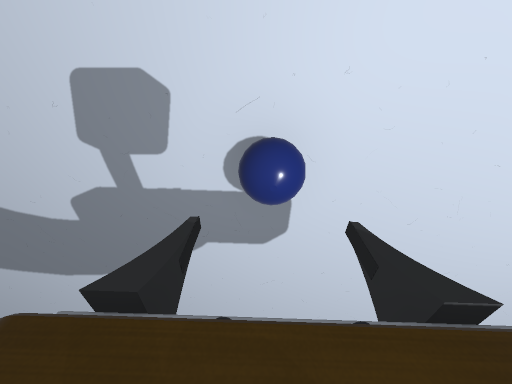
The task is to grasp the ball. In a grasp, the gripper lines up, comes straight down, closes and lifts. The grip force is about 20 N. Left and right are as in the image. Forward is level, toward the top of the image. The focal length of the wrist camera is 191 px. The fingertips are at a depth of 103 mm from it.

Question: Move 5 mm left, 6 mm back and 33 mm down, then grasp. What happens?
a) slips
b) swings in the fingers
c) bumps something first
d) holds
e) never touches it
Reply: a

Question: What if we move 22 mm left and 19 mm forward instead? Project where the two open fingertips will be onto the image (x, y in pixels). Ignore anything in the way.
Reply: (148, 190) and (310, 196)

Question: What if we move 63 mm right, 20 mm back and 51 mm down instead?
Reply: (297, 200) and (393, 203)

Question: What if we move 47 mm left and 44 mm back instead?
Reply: (139, 272) and (258, 276)

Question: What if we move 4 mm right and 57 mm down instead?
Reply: (225, 175) and (324, 178)
